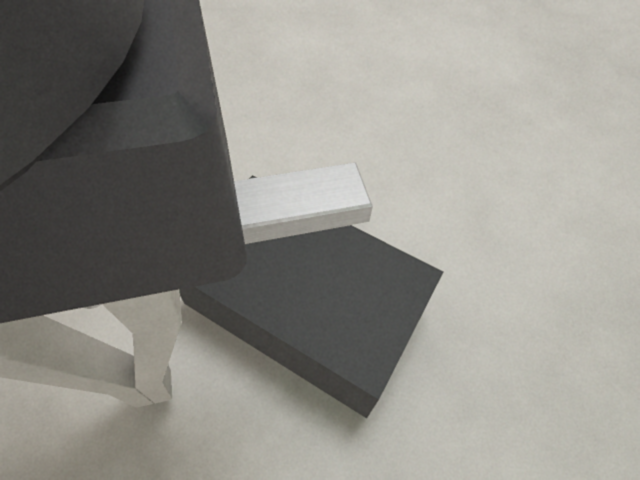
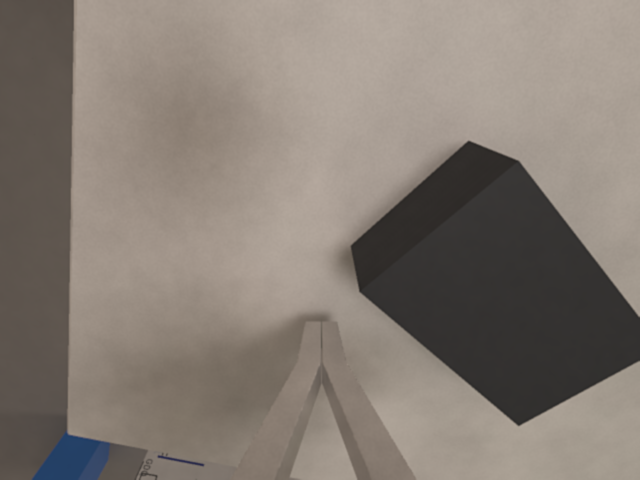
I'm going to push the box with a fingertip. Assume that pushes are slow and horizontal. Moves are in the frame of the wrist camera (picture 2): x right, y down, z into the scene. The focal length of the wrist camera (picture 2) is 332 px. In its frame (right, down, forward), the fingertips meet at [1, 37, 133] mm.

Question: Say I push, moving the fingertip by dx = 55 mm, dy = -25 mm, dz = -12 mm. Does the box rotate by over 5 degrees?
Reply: Yes
